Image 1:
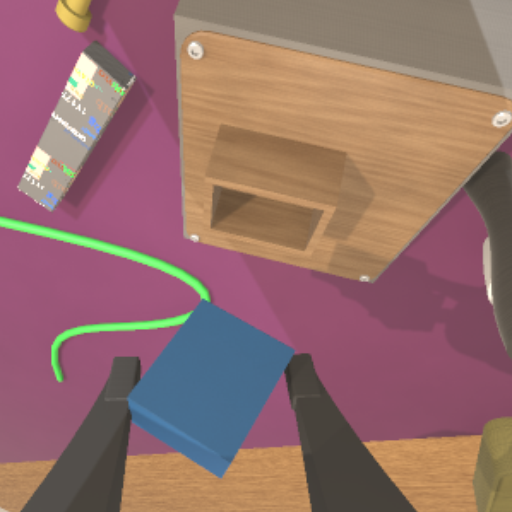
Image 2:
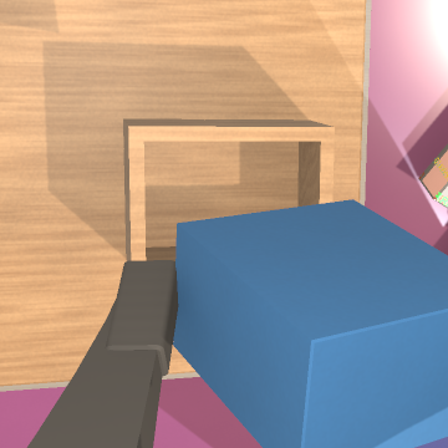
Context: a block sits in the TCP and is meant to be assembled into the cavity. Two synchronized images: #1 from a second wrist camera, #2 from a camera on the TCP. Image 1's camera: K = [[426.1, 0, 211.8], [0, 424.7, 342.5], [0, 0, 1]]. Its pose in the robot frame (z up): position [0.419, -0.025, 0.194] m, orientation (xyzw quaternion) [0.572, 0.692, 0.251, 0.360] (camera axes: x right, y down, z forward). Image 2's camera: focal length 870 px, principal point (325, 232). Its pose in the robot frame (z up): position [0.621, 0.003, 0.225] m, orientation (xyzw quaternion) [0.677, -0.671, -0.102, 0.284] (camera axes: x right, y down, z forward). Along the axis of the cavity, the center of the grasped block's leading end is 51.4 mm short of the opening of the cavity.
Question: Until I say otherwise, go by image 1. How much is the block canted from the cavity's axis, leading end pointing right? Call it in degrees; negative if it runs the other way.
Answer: +17
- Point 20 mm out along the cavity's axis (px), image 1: (251, 264)
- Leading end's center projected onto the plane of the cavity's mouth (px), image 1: (272, 217)
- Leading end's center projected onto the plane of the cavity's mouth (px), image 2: (220, 218)
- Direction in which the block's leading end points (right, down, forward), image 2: [-0.54, -0.36, 0.76]
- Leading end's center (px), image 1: (242, 340)
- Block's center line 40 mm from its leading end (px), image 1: (180, 434)
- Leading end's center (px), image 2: (265, 269)
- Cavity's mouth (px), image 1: (262, 220)
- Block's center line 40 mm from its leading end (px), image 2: (400, 379)
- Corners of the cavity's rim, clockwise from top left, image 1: (213, 184), (324, 210), (304, 251), (210, 228)
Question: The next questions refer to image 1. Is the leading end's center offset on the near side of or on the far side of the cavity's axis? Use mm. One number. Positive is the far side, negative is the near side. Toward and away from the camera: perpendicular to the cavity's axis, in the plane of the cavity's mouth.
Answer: -3.4
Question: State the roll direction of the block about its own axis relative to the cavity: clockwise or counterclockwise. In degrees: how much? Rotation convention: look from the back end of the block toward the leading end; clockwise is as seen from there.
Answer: Counterclockwise, 1°
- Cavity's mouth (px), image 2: (234, 203)
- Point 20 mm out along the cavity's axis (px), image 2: (250, 218)
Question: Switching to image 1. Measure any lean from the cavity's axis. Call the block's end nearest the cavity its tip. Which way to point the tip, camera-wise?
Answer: Toward the camera.
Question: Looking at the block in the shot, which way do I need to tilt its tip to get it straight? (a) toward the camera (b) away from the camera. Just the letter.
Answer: a
